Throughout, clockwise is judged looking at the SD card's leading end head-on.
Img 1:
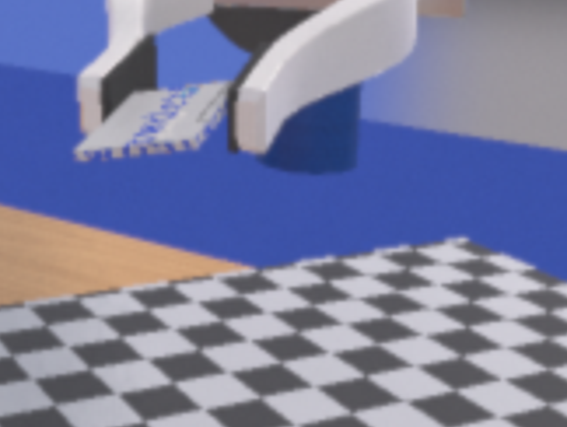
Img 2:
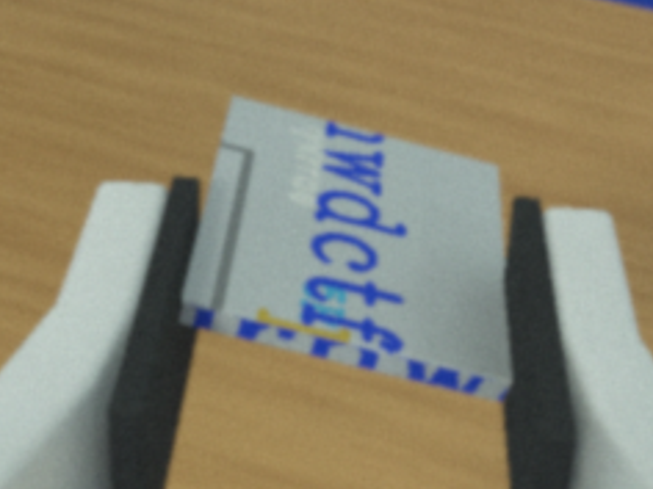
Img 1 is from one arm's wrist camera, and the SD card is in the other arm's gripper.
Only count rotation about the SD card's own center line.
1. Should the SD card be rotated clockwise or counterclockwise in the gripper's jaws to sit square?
clockwise
